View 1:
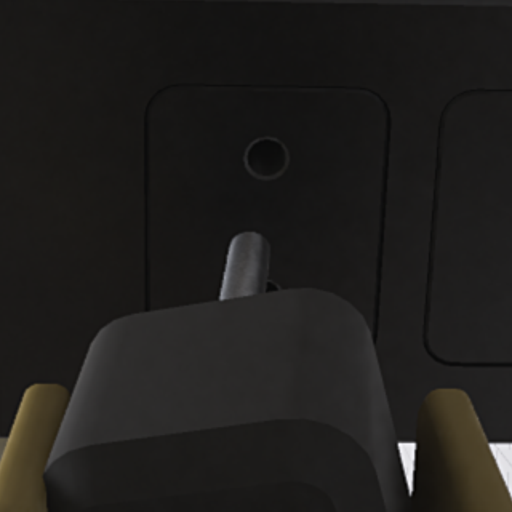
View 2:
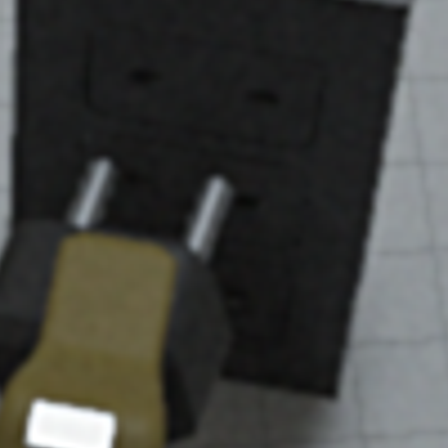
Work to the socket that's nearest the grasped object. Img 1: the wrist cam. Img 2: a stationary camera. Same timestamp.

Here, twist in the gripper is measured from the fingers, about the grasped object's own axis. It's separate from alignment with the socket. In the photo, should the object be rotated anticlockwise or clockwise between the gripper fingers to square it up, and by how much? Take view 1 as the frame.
It should be rotated 16° clockwise between the fingers.
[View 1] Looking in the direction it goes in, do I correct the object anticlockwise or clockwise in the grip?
clockwise
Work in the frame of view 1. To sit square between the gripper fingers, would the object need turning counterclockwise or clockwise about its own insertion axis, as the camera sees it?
Clockwise
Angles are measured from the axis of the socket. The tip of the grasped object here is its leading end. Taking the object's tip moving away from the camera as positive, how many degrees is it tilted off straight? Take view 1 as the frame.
-8°
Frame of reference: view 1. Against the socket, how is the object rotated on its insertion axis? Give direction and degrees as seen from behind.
Anticlockwise 15°
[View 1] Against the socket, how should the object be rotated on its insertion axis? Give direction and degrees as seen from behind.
Clockwise 15°
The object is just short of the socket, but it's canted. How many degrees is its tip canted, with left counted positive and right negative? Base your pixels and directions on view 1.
-7°
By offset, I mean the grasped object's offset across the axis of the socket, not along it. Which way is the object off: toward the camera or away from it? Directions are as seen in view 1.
Away from the camera, 4.0 mm.
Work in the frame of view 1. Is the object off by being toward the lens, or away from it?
Away from the lens, 4.0 mm.
